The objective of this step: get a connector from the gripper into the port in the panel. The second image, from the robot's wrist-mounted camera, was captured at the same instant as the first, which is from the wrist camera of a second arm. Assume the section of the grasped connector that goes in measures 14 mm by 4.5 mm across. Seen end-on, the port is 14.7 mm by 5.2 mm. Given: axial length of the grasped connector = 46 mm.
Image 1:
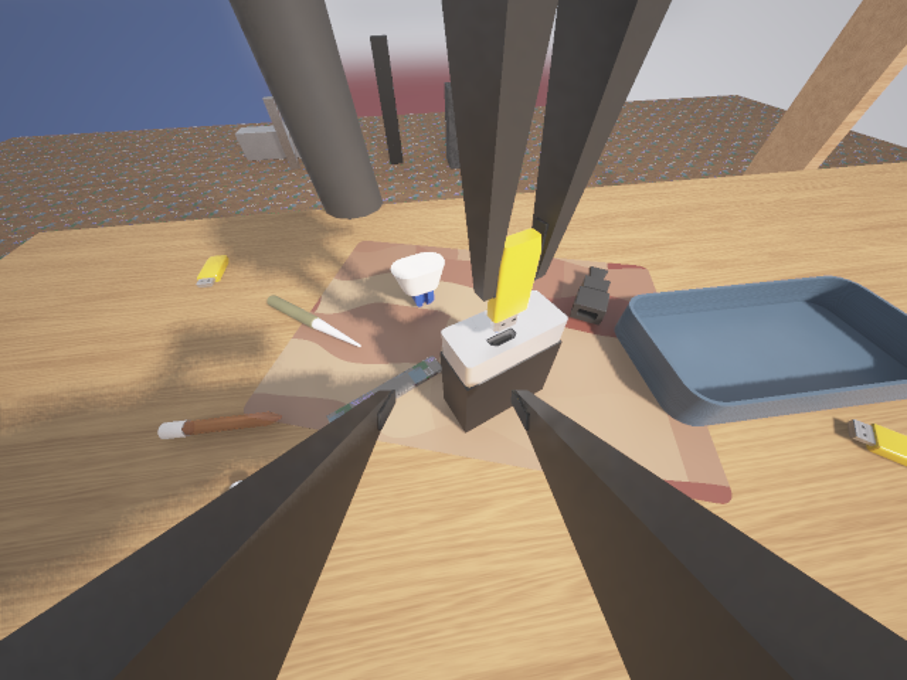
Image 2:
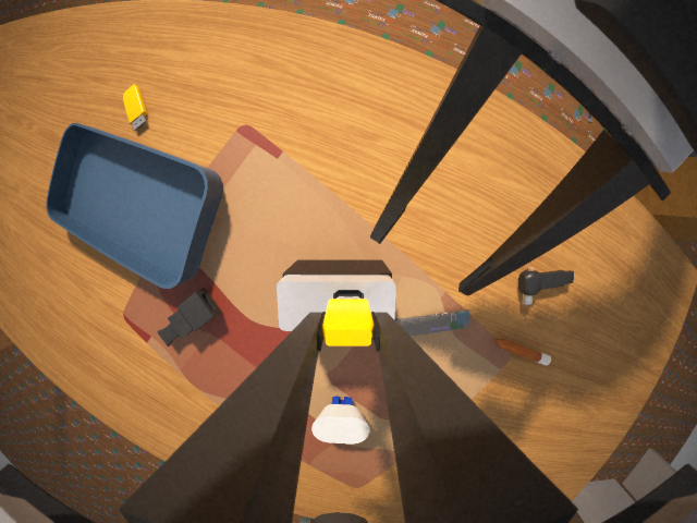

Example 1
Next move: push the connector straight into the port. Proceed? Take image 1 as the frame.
Yes. It's lined up and straight, so guide it straight in.
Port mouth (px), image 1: [502, 337]
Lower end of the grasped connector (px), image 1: [504, 325]
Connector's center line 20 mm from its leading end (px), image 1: [510, 293]
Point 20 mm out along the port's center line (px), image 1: [507, 309]
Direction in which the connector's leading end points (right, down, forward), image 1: [0.02, 0.64, 0.77]
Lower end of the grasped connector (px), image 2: [348, 300]
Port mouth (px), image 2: [348, 295]
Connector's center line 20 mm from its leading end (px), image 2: [348, 313]
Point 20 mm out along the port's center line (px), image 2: [348, 307]
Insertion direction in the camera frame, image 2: [0.00, -0.16, 0.99]
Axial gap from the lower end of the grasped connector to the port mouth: 9.3 mm
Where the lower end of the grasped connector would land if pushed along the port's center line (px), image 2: [348, 295]
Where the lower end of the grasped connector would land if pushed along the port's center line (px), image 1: [502, 337]
